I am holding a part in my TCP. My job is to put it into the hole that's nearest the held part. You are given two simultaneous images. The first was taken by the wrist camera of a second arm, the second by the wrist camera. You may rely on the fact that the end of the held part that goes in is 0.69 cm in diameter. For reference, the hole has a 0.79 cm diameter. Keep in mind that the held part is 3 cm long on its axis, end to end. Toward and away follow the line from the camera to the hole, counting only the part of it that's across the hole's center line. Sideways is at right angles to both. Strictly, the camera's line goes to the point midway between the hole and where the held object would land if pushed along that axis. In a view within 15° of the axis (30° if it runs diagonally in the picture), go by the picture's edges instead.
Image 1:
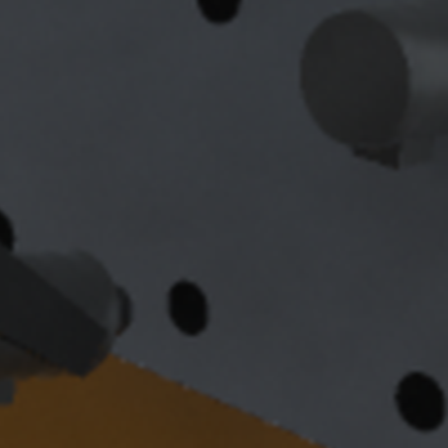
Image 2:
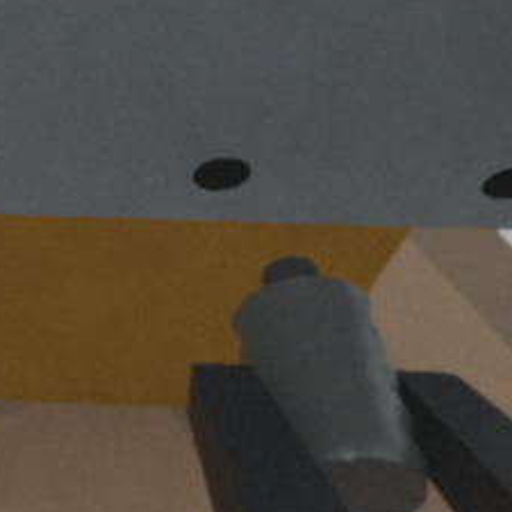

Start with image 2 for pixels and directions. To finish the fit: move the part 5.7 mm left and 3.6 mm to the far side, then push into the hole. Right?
No. Swing the part's rear end 10° to the far side, pivoting on its tip. Then make that move, and guide it straight in.
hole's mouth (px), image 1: x=187, y=308
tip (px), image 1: x=114, y=310
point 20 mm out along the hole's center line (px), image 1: x=84, y=341
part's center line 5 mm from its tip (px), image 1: x=86, y=311
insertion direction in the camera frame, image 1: [0.60, -0.33, 0.73]
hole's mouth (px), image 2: x=221, y=174
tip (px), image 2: x=289, y=274
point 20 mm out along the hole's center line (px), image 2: x=246, y=301
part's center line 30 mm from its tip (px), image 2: x=350, y=496
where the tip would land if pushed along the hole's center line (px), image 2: x=261, y=152
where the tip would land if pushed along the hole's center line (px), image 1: x=213, y=280
